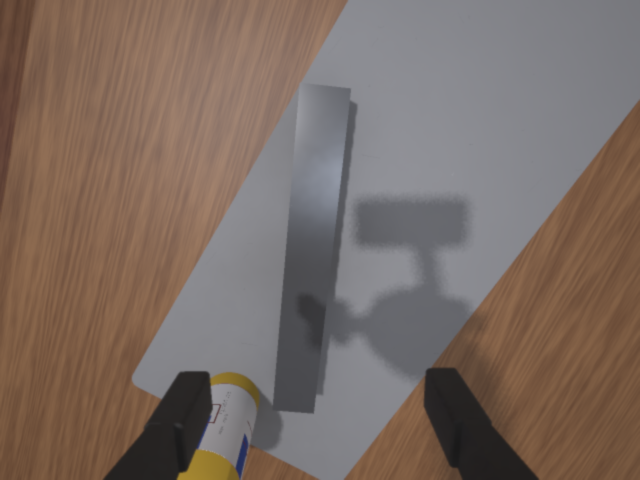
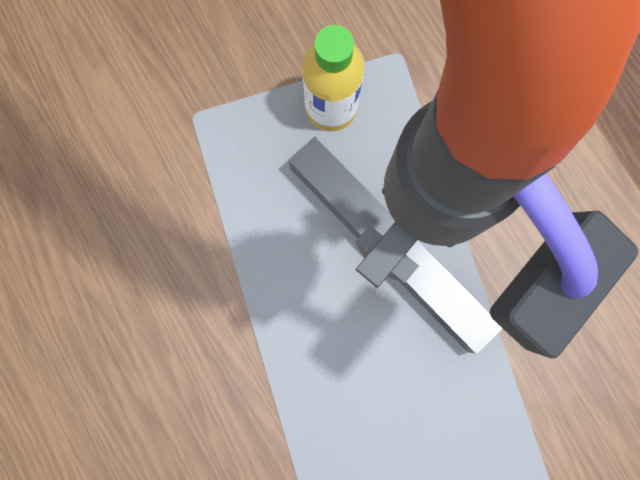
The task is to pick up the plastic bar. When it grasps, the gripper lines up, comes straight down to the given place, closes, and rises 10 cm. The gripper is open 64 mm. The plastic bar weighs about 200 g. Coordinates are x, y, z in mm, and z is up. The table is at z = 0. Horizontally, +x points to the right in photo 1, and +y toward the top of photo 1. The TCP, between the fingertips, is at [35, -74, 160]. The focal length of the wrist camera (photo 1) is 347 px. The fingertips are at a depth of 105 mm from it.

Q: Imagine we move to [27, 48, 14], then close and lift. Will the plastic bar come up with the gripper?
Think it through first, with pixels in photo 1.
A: Open fingertips: [253, 72] and [354, 71]
Their height above the table: 14 mm
Way in: clear.
Between the pads: nothing. They close 4 mm to the side of it.
Answer: No
